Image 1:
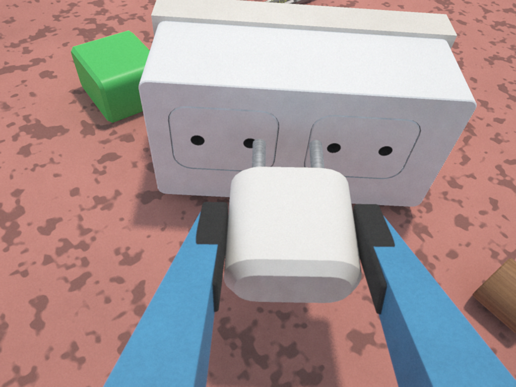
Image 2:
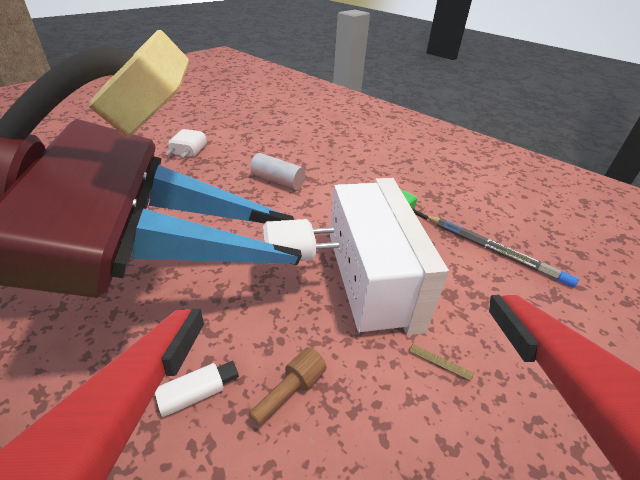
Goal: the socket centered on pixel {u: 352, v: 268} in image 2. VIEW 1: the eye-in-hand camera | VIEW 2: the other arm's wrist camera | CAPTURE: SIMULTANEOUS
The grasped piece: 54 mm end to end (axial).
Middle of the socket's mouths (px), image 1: [359, 149]
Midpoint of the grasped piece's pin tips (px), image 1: [287, 143]
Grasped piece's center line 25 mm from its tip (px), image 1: [289, 200]
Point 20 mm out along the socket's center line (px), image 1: [367, 191]
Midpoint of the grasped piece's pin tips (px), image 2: [336, 237]
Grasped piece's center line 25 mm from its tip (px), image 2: [303, 239]
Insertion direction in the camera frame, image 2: [0.98, -0.07, 0.17]
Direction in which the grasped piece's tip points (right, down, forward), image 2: [0.98, -0.07, 0.17]
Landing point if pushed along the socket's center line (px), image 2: [344, 236]
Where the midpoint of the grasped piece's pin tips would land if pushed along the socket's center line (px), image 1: [286, 129]
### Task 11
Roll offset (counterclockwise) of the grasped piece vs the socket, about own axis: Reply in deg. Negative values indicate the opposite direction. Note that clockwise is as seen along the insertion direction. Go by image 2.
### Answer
3
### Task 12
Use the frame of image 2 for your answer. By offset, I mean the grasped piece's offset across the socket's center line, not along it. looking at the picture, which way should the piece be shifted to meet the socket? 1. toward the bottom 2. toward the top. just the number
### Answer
1
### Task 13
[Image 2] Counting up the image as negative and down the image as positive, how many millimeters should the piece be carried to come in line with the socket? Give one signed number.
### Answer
+24.3 mm
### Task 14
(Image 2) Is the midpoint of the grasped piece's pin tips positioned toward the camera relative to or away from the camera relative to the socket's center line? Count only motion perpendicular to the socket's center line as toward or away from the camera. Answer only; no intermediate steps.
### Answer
Away
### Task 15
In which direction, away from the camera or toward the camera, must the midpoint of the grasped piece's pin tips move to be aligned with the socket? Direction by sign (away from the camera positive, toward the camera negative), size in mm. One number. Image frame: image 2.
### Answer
-15.0
